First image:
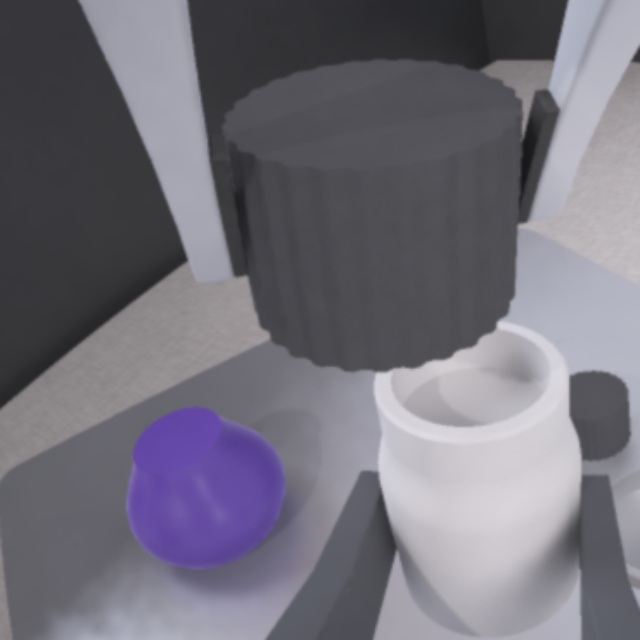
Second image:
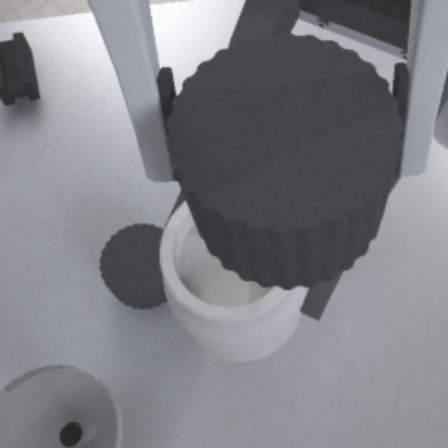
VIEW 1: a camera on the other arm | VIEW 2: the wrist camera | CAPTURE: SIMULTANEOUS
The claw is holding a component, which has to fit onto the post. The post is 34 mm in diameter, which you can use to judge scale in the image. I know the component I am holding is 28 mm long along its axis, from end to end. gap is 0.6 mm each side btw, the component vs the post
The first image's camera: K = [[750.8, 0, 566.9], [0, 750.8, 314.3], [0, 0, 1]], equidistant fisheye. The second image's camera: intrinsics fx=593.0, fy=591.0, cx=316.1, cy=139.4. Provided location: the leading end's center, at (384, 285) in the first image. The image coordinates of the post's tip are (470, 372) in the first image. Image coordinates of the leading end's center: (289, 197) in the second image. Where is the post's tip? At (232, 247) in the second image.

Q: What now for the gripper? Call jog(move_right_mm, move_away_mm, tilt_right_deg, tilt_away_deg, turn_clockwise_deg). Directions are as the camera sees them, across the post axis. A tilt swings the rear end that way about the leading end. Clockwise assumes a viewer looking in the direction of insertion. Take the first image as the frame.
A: jog(12.0, 6.2, -3, 4, 0)
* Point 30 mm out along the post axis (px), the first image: (456, 216)
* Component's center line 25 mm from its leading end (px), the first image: (373, 128)
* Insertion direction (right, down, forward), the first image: [0.00, 0.83, 0.56]
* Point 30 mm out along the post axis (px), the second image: (221, 201)
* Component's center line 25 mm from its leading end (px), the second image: (285, 132)
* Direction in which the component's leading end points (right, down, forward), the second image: [-0.02, 0.52, 0.85]
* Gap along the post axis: 23.1 mm
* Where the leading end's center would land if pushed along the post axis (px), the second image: (287, 232)
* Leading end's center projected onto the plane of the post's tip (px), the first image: (403, 404)

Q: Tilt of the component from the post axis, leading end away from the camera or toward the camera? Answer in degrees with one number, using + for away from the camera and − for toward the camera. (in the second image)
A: -5

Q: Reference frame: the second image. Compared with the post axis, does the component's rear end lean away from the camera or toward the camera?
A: Away
